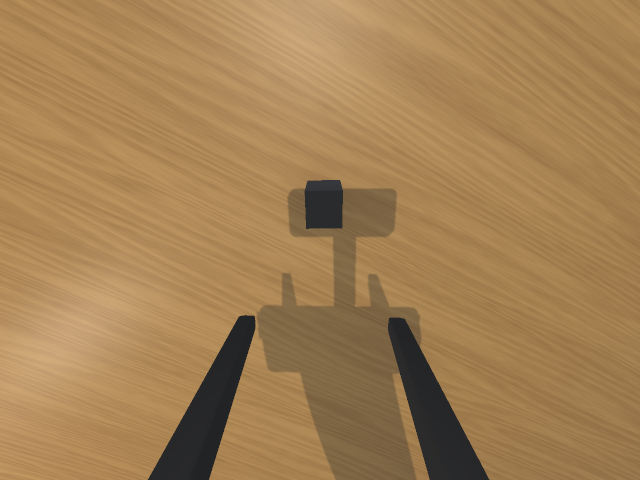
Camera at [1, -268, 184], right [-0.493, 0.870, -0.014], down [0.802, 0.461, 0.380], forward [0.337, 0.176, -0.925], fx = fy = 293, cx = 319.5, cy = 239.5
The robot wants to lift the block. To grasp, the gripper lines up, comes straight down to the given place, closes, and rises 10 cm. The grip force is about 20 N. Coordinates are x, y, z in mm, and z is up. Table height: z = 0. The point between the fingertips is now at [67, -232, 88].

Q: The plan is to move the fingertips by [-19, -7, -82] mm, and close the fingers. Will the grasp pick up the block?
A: Yes.

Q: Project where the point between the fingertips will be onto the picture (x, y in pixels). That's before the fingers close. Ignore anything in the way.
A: [327, 213]

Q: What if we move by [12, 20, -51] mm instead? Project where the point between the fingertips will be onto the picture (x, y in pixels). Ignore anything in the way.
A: [341, 294]

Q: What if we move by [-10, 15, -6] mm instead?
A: [363, 310]

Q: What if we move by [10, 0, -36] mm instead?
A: [312, 292]

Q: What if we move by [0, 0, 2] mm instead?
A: [321, 326]

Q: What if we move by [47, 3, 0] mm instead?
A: [275, 398]

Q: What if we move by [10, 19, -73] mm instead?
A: [340, 273]

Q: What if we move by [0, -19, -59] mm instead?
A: [293, 243]

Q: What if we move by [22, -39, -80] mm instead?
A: [254, 243]
